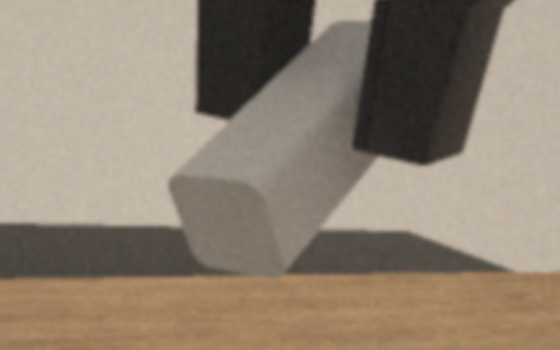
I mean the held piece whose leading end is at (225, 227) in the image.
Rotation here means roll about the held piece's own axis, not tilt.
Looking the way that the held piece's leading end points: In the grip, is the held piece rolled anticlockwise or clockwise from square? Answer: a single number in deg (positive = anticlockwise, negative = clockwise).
-9
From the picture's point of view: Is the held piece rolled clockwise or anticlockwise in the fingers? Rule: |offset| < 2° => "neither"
anticlockwise
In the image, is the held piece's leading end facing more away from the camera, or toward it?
toward
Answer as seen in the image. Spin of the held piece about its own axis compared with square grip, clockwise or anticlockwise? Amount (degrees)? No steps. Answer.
anticlockwise, 9°
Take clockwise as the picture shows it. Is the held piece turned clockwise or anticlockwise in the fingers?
anticlockwise
